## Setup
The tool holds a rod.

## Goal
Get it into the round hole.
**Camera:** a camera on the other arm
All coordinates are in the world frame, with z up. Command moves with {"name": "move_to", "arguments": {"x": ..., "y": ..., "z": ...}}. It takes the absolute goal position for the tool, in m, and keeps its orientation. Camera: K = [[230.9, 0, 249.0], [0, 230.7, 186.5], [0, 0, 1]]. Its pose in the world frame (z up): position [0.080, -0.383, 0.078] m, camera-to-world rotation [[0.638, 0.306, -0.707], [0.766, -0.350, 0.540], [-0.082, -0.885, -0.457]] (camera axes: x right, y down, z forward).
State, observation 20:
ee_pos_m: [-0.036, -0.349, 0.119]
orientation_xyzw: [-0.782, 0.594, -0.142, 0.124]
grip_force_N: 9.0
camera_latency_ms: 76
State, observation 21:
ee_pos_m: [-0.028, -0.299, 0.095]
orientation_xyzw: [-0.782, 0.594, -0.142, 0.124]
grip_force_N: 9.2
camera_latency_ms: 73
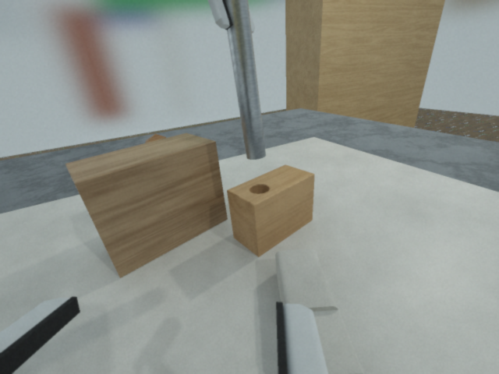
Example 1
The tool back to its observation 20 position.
{"name": "move_to", "arguments": {"x": -0.036, "y": -0.349, "z": 0.119}}
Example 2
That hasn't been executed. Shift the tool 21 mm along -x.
{"name": "move_to", "arguments": {"x": -0.049, "y": -0.299, "z": 0.095}}
